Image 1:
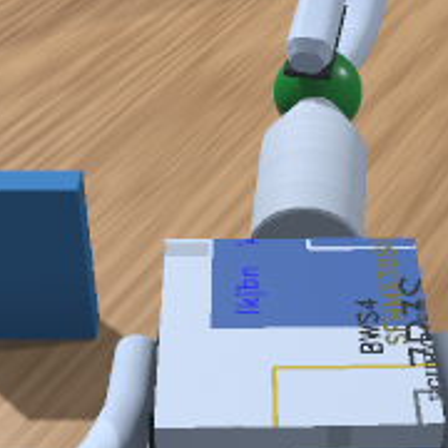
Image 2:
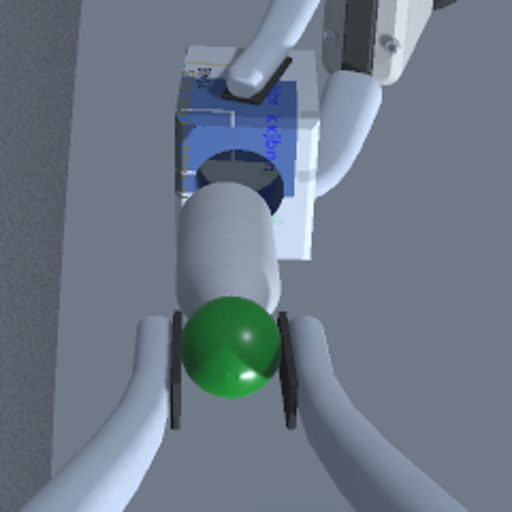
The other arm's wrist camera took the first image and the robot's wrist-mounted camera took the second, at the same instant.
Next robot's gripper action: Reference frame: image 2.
Swing the grasped game piece's back end 3° to the left and 5° away from the viewer, pivoting on its leading end. Move the grasped game piece 2 mm to the right and 2 mm away from the viewer. Then push it straight in.
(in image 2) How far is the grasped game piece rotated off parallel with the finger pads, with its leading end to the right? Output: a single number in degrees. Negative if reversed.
0
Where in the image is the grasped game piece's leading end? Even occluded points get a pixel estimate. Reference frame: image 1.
(306, 252)
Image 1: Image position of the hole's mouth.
(294, 316)
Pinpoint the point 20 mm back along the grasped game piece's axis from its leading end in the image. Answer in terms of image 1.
(312, 170)
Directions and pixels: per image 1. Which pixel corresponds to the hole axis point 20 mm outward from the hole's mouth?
(290, 229)
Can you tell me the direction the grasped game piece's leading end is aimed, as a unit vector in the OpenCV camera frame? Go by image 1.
[-0.06, 0.64, -0.76]
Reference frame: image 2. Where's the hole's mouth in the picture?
(238, 189)
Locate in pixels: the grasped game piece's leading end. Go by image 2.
(225, 223)
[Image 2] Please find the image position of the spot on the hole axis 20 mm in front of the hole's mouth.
(235, 243)
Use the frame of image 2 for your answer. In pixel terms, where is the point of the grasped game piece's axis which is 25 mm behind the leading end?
(228, 290)
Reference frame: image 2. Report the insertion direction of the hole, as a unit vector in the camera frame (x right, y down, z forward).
[0.02, -0.52, 0.85]
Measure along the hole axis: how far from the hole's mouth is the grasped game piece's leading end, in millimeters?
17 mm
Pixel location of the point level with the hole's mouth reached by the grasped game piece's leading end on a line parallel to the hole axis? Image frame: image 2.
(228, 179)
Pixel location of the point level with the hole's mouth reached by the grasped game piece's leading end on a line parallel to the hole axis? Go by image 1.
(310, 326)
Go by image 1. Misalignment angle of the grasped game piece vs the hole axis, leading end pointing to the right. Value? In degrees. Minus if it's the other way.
-5
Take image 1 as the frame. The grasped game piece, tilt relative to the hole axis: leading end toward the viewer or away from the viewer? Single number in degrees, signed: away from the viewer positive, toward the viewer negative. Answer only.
3
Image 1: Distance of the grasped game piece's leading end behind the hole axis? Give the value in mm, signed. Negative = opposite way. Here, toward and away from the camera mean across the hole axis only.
2
